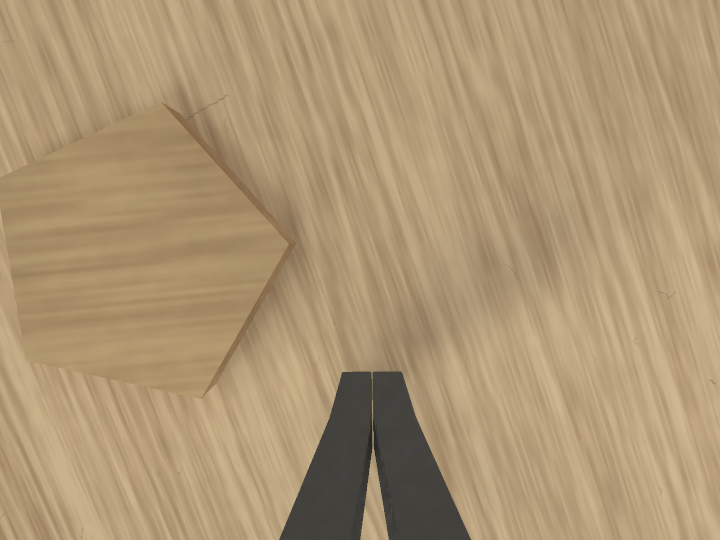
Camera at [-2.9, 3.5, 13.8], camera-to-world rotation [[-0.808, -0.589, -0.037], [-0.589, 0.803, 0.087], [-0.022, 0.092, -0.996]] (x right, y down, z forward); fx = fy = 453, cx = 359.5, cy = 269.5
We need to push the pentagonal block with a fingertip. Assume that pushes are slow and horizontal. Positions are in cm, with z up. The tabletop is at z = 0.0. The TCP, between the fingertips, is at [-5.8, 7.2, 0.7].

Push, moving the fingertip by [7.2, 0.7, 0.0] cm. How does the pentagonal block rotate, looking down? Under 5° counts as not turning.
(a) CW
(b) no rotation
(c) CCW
b
